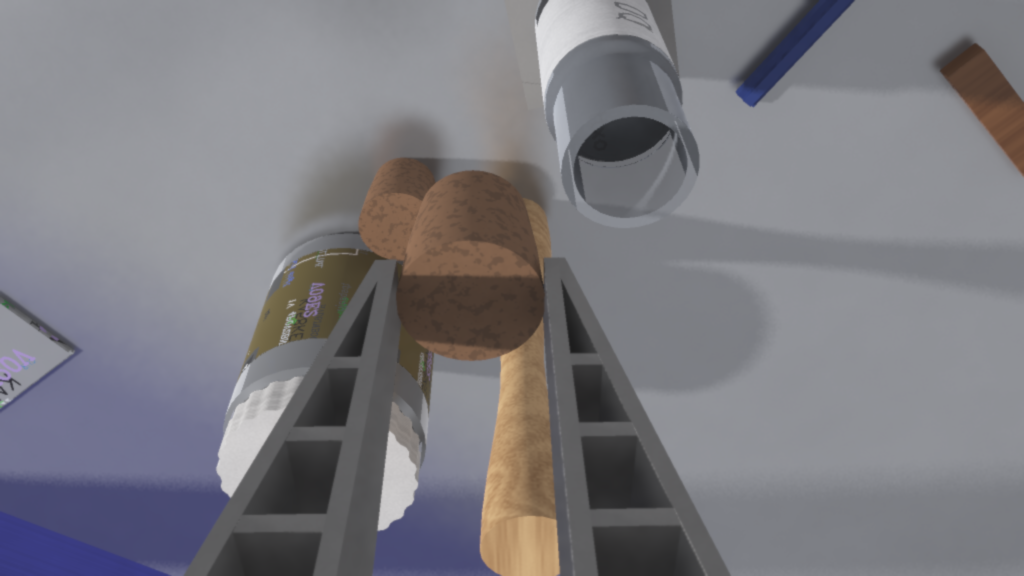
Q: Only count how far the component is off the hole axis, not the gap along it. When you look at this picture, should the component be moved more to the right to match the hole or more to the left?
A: right

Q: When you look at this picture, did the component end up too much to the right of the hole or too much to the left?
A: left

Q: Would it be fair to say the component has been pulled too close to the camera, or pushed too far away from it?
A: pulled

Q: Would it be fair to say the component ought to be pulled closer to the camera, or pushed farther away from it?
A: pushed

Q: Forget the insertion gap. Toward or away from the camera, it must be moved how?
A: Away from the camera
